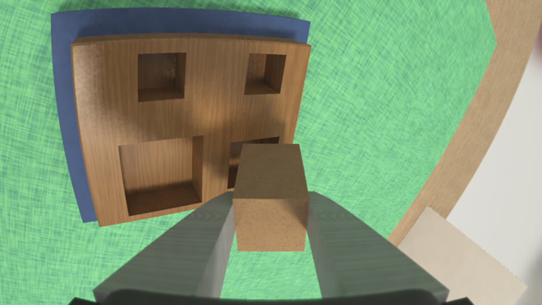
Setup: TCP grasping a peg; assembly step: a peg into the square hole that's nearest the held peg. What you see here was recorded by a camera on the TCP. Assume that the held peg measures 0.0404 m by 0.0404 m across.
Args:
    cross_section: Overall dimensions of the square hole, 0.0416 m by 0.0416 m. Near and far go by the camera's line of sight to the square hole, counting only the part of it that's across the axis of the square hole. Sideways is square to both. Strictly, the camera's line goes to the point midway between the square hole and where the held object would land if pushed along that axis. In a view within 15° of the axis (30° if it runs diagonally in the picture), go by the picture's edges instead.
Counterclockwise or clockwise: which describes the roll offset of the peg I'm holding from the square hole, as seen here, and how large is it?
Counterclockwise, 8°.
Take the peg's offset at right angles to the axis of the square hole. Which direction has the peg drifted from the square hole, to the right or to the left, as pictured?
It has drifted to the right.
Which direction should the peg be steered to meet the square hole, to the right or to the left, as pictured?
It should be steered to the left.
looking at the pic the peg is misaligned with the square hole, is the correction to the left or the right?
to the left
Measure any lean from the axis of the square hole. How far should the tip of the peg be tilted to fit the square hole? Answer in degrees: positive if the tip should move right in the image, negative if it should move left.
-21°
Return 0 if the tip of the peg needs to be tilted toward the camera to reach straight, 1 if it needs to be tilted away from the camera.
0
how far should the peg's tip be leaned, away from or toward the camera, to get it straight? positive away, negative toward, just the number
-22°
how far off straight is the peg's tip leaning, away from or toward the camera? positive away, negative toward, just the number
+22°
